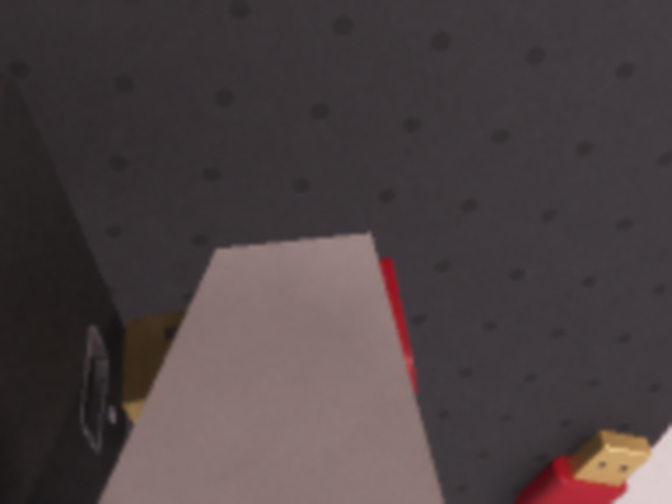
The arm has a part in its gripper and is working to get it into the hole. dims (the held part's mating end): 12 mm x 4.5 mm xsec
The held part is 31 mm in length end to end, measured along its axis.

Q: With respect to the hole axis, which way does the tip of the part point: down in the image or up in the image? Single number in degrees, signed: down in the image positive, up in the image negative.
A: 2

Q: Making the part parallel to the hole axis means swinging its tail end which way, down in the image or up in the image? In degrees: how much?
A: Down, 2°

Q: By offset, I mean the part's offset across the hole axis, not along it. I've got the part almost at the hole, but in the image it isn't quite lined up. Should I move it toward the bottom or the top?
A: bottom

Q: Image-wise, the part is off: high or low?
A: High

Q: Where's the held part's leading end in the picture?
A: [129, 372]

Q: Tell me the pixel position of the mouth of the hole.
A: [94, 387]

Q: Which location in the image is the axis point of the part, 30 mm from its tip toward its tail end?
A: [393, 324]

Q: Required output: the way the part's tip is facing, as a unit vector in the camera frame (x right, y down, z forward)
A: [-0.98, 0.18, 0.07]

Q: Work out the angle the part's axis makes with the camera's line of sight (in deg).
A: 74°

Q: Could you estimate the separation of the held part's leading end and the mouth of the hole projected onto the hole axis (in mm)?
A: 4.1 mm

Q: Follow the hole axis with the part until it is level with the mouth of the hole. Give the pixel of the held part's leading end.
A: [93, 377]

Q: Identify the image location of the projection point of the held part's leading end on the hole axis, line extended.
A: [130, 382]

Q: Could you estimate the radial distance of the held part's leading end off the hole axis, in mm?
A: 1.1 mm
